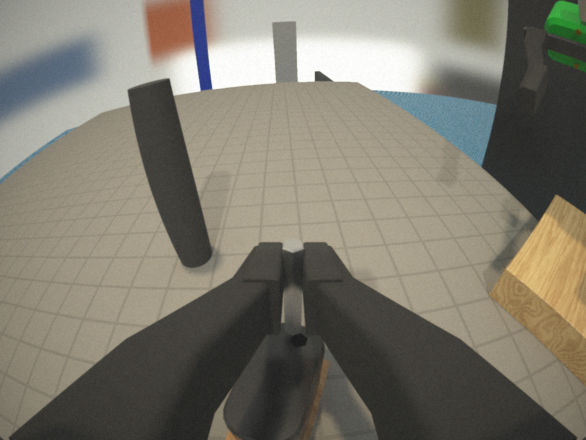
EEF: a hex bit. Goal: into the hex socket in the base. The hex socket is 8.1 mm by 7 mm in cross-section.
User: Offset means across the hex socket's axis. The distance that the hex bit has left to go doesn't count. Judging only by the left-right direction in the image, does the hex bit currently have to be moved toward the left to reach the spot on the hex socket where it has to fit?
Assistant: No

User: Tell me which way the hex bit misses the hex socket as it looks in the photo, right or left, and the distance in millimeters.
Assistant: Left, 2.6 millimeters

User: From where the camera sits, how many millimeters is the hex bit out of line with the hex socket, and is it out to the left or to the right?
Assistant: 2.6 mm, to the left

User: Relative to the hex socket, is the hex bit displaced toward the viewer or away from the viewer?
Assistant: Away from the viewer

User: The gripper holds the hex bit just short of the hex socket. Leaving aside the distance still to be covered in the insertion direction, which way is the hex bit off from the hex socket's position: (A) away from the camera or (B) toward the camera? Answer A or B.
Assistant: A

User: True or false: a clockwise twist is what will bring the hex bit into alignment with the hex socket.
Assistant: True

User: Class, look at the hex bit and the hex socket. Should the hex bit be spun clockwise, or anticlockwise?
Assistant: clockwise
